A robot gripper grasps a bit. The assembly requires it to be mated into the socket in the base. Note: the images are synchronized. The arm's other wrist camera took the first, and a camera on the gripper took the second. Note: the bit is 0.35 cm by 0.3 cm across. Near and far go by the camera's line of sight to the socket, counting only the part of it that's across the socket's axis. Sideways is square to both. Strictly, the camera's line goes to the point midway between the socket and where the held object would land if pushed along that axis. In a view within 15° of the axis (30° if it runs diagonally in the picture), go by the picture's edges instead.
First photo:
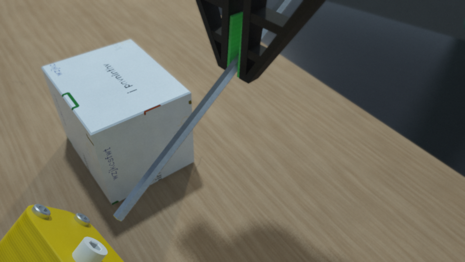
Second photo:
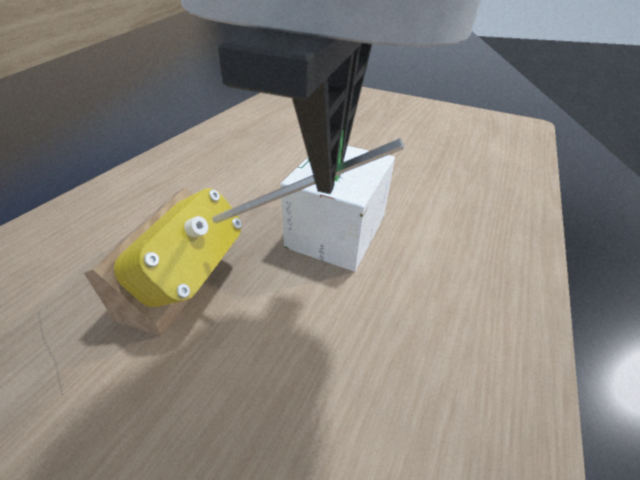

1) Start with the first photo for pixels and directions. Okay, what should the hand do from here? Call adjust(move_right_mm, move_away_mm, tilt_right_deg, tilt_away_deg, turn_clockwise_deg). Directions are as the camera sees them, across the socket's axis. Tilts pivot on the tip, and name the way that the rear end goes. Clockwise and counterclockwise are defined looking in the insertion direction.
adjust(-0.1, -0.2, 0, 0, 0)
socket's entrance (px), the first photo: (95, 245)
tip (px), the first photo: (117, 218)
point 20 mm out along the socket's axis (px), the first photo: (139, 189)
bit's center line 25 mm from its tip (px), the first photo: (170, 149)
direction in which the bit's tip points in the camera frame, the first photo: [-0.60, 0.79, -0.08]
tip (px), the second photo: (215, 219)
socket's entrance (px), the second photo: (200, 225)
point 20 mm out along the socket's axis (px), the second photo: (231, 212)
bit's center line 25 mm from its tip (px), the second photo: (257, 202)
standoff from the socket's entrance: 10 mm
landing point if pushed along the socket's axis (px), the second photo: (200, 225)
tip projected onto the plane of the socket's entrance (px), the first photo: (96, 245)
